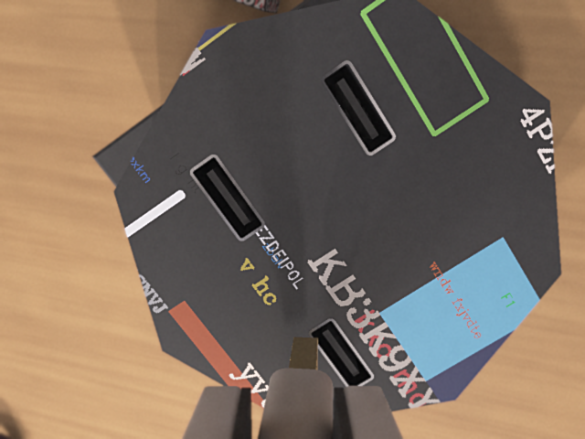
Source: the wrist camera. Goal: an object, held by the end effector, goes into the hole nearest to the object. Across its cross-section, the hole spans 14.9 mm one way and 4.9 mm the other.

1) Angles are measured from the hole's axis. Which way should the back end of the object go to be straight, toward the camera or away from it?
Toward the camera, by 3°.
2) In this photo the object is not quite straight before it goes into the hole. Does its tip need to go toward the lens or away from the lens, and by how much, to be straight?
Away from the lens, 3°
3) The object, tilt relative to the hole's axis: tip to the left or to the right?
Right
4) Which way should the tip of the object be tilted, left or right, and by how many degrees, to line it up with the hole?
Left, 6 degrees
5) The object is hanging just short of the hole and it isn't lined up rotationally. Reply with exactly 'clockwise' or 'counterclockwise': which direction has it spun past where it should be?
clockwise
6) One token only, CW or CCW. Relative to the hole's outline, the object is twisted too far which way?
CW
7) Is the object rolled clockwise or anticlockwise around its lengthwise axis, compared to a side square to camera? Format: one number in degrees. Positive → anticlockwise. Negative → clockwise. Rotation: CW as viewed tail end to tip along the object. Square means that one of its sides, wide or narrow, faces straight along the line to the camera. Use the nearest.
5
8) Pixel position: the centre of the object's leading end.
[305, 370]
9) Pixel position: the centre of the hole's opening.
[341, 355]
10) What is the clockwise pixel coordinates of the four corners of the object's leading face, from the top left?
[293, 336], [318, 337], [316, 403], [293, 402]
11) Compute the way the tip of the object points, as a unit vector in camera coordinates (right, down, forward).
[0.09, -0.29, 0.95]
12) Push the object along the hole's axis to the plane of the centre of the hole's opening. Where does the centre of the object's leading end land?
[304, 356]
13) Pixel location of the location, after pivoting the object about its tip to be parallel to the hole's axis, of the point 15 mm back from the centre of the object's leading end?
[309, 427]
